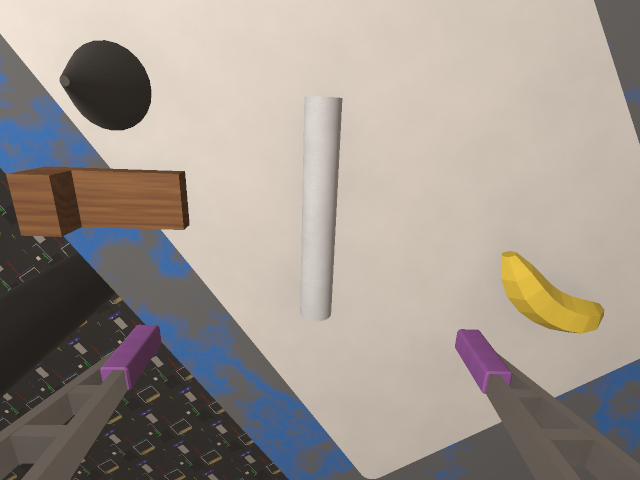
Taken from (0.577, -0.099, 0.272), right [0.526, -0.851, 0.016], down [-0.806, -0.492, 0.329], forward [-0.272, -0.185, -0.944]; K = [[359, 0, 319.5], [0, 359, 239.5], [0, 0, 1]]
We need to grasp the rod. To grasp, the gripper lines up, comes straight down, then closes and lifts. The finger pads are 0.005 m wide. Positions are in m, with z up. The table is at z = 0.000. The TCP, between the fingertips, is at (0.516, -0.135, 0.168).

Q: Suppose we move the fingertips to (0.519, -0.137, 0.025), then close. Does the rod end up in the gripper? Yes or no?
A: No

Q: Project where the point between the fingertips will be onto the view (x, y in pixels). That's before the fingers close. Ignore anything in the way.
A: (317, 218)

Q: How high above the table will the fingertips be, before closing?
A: 0.025 m
